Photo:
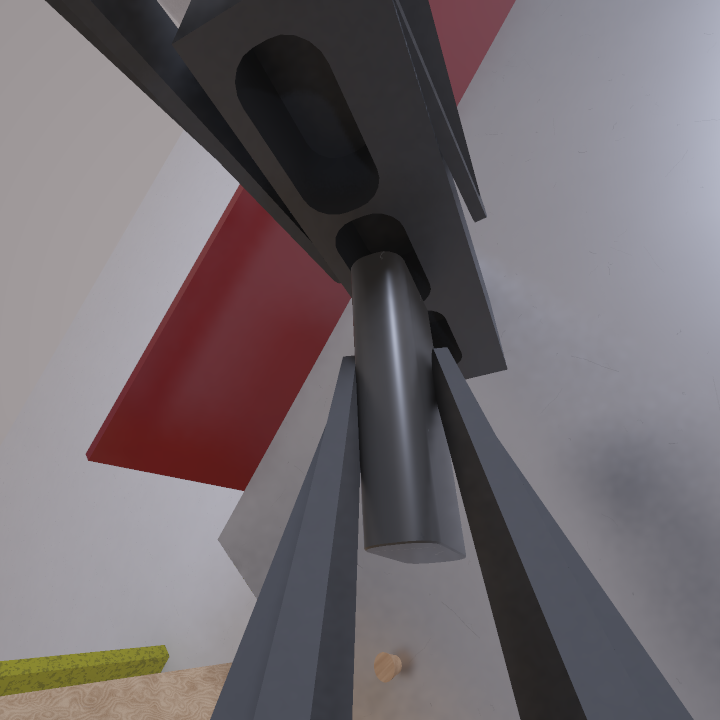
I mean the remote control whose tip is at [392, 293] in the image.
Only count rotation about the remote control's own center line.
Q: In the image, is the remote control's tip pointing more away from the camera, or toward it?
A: away

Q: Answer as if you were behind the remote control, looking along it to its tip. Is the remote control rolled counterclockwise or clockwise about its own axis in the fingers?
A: counterclockwise

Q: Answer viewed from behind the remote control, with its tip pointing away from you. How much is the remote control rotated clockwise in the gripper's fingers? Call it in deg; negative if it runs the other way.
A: -17
